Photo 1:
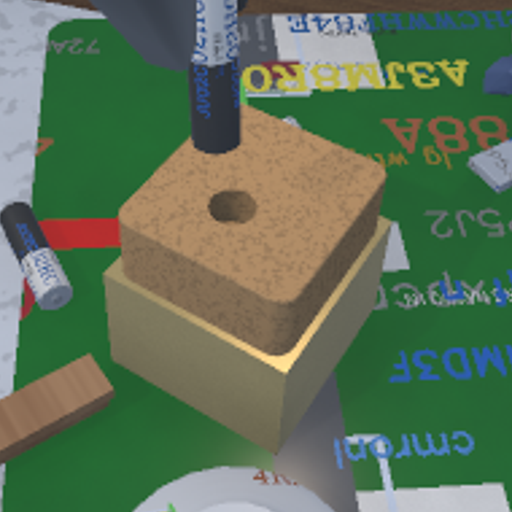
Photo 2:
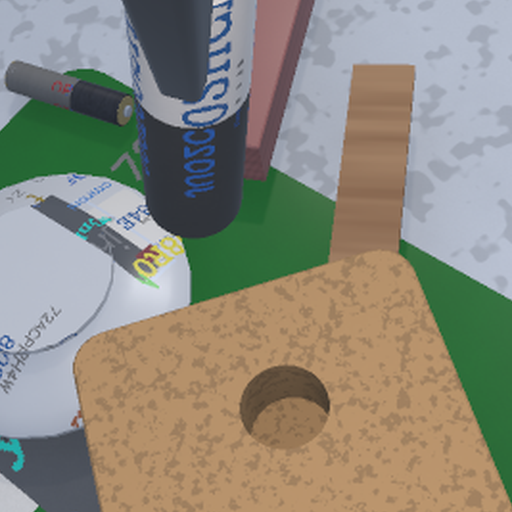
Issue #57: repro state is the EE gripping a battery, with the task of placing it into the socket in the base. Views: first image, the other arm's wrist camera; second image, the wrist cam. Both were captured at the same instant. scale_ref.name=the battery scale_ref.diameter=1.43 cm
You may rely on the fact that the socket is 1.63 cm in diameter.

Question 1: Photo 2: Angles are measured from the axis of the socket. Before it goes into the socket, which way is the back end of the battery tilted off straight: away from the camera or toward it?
The back end is tilted 7° toward the camera.
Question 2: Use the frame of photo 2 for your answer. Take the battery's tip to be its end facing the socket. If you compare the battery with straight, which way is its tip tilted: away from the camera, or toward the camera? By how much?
Away from the camera, 7 degrees
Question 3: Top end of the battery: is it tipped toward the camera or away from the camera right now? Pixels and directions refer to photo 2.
toward
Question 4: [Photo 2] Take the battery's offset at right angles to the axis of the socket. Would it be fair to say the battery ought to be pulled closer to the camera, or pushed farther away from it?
pulled
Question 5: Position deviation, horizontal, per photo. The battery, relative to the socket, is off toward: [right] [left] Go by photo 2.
Left
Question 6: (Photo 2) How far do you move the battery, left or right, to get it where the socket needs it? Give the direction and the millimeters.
4.2 mm right
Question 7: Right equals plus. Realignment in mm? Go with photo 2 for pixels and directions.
4.2 mm
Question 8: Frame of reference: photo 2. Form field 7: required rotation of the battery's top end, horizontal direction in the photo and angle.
Left, 9°
